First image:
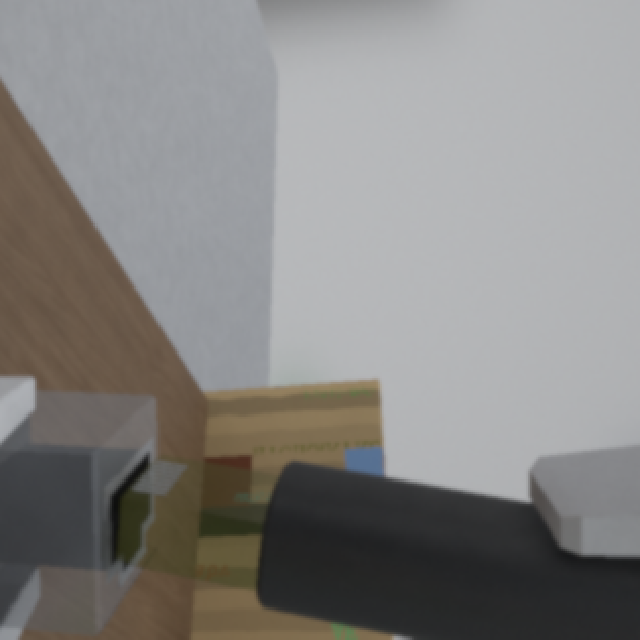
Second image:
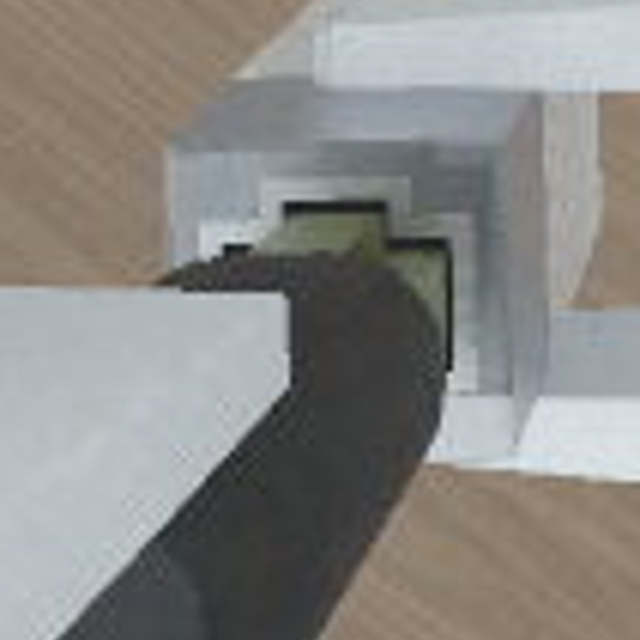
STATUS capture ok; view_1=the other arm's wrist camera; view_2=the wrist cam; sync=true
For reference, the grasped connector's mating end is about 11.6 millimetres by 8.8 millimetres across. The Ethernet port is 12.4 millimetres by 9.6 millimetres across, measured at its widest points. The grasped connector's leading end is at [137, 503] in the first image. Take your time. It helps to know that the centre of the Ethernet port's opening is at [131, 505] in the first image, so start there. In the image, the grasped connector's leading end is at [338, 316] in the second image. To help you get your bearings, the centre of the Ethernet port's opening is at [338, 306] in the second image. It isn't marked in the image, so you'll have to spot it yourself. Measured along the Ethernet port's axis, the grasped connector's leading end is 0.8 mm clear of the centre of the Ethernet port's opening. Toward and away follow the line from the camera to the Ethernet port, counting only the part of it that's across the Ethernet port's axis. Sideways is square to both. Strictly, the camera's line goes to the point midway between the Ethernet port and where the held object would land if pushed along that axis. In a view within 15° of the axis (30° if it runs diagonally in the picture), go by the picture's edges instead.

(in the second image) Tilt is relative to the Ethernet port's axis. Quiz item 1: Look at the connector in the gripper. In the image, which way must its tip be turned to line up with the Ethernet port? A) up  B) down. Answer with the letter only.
A
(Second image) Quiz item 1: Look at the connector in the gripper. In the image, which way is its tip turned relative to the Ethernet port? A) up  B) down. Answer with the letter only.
B
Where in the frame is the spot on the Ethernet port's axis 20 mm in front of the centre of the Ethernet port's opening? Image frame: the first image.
[315, 517]
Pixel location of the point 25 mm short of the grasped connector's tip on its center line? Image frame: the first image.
[369, 548]
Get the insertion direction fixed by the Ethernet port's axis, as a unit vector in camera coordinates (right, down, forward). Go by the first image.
[-0.98, 0.01, 0.18]
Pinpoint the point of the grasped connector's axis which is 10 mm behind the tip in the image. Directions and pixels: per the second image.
[301, 357]
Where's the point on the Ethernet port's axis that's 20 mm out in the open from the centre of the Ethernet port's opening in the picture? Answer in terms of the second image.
[252, 442]
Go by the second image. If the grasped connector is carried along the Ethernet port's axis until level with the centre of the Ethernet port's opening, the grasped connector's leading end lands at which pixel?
[341, 311]
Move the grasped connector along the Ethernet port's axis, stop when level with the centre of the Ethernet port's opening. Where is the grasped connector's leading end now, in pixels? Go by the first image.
[130, 503]
